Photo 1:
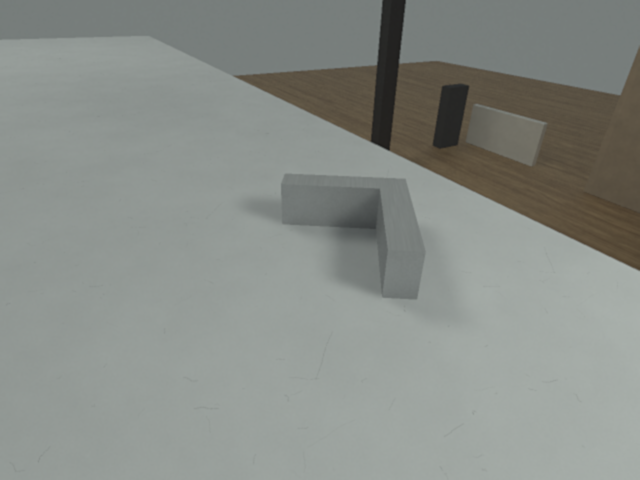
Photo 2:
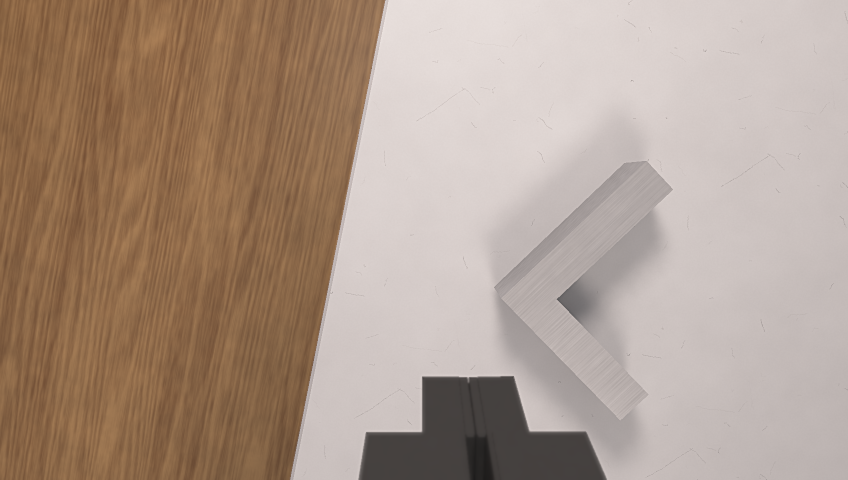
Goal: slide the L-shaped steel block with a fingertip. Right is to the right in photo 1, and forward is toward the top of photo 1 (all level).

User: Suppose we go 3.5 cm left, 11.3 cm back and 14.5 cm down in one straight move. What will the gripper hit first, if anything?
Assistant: Nothing
